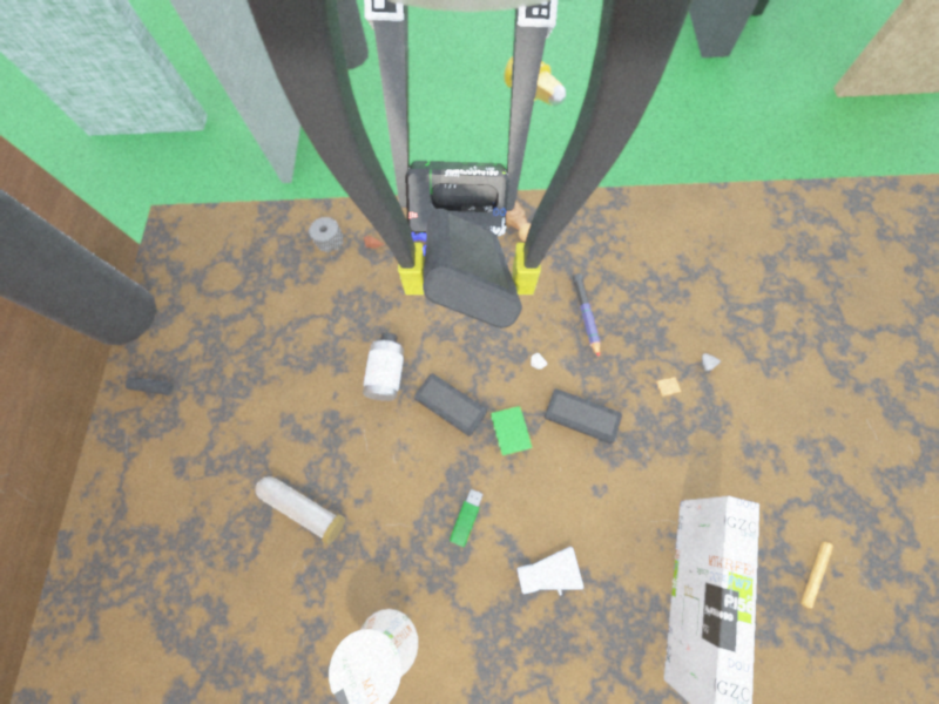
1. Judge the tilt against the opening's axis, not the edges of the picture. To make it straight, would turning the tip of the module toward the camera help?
Yes
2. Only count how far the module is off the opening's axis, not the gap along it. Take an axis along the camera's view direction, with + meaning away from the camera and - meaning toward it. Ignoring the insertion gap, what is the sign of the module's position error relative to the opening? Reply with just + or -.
+
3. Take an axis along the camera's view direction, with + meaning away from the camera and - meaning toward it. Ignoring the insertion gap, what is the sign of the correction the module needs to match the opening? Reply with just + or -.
-
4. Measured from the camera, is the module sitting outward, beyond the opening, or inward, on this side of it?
Outward
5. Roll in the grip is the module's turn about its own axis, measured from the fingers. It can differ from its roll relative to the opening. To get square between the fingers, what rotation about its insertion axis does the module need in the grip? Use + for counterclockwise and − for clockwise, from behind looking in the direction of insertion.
25°
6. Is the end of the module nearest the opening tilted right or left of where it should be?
left
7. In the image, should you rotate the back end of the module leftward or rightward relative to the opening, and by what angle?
Leftward, 3°
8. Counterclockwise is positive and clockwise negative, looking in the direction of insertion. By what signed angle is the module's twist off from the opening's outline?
-23°
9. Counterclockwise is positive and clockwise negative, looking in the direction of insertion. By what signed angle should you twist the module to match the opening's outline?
+23°
